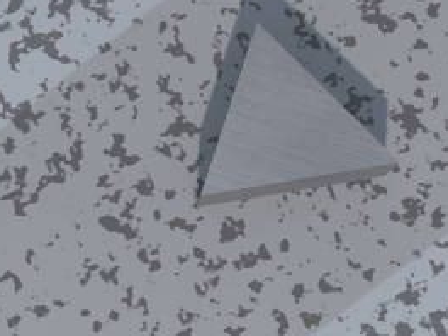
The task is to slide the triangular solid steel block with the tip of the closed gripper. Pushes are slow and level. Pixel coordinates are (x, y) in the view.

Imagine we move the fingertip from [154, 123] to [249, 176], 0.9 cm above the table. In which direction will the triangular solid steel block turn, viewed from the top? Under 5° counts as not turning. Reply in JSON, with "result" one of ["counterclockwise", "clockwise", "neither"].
{"result": "counterclockwise"}
